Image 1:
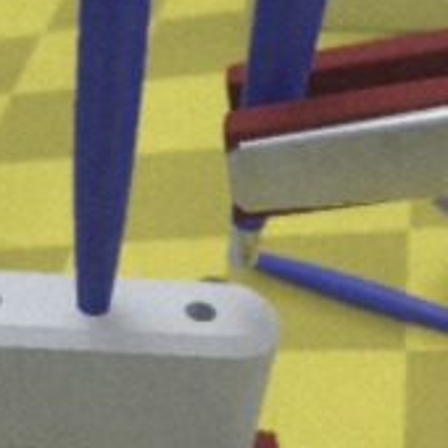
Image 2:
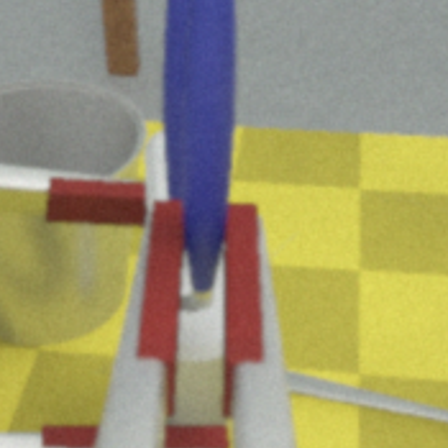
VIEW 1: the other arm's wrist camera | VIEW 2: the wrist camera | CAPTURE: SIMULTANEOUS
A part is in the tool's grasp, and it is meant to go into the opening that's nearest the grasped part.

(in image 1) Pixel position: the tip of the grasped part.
[240, 260]
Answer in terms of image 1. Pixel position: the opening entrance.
[200, 311]
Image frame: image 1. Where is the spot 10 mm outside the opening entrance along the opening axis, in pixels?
[211, 248]
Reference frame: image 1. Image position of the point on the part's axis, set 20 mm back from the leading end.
[269, 114]
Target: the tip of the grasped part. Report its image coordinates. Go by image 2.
[202, 300]
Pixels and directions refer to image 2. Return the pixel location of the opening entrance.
[190, 303]
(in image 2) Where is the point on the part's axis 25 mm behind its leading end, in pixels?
[205, 212]
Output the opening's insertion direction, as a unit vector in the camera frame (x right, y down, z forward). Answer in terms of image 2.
[-0.05, 0.62, 0.78]
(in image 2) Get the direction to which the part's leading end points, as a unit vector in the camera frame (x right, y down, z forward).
[-0.05, 0.63, 0.78]
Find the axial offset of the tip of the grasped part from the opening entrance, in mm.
7.3
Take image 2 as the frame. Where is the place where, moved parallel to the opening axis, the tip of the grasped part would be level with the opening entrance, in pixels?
[201, 322]
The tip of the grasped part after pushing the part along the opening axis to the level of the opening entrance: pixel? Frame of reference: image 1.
[231, 305]
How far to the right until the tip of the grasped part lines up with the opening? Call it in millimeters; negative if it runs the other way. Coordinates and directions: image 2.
-2.2
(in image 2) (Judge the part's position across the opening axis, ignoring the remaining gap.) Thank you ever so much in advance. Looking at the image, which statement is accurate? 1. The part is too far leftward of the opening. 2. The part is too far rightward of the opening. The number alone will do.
2
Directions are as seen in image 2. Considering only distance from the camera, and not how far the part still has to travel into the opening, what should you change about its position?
Move it farther from the camera
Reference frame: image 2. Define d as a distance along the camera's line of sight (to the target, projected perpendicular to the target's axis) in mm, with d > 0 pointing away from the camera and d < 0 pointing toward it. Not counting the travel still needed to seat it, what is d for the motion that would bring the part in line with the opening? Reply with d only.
4.1
